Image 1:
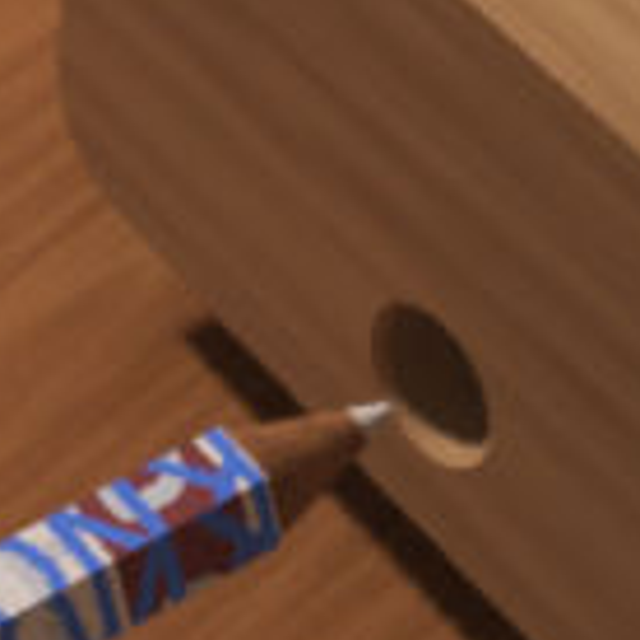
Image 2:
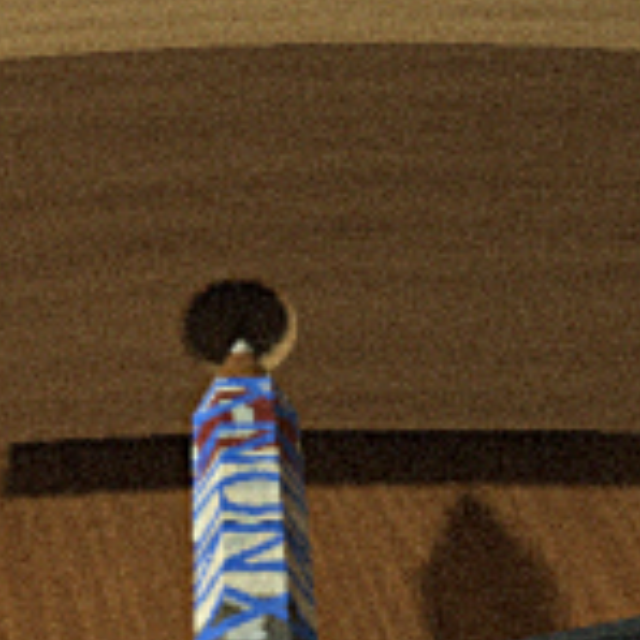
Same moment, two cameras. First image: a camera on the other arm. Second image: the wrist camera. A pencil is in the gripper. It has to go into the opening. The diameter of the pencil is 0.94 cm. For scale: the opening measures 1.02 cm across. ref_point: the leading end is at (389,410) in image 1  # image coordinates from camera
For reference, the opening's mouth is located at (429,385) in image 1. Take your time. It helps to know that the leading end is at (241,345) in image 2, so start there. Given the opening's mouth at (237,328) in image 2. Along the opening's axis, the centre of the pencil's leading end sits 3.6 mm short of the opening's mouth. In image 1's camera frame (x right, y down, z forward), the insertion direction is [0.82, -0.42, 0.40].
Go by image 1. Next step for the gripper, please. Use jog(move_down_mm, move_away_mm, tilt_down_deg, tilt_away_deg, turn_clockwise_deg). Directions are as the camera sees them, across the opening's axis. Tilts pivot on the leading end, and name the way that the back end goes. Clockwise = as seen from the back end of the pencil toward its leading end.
jog(-0.2, 0.3, 0, 0, 0)
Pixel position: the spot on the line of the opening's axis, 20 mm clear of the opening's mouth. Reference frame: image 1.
(180,521)
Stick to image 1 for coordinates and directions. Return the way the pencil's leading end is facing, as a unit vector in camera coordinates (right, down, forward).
[0.82, -0.42, 0.40]
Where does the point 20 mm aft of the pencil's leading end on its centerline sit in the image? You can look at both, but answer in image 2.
(248,463)
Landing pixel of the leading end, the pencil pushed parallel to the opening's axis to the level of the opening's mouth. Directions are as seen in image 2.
(240,326)
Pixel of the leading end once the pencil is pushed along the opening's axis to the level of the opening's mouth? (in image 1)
(432,386)
